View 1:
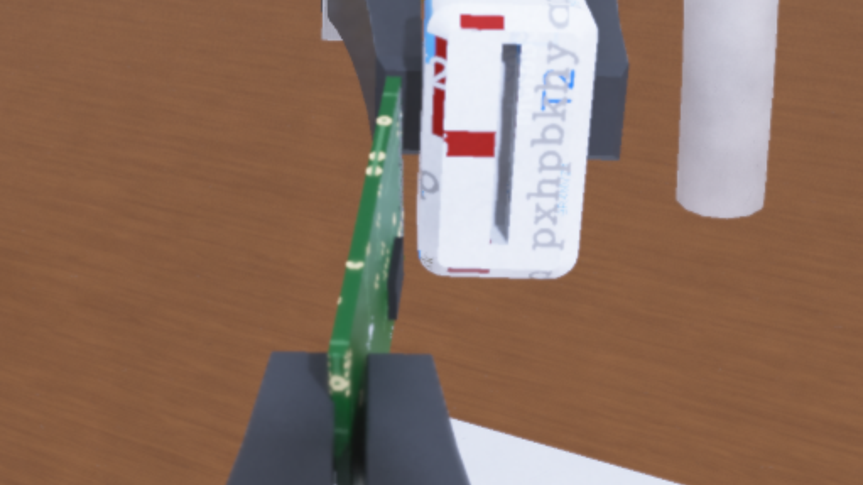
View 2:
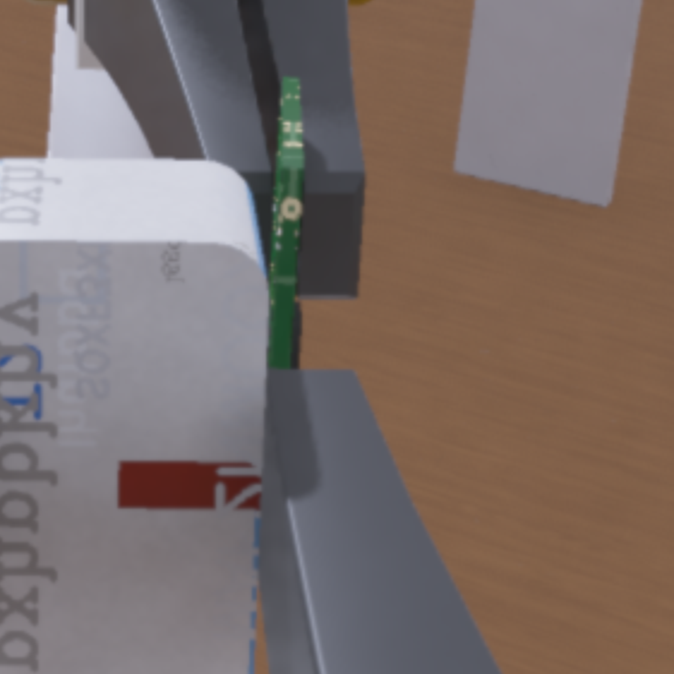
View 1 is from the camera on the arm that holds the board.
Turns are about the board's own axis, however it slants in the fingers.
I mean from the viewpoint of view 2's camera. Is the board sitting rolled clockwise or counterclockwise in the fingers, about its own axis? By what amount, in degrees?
3° clockwise

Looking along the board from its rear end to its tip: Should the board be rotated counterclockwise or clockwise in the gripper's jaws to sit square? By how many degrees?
3° clockwise

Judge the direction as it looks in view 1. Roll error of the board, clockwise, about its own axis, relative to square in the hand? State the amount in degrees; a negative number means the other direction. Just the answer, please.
-3

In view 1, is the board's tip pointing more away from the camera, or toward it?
Away

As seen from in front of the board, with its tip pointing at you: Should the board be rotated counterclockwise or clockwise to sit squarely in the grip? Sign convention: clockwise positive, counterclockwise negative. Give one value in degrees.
-3
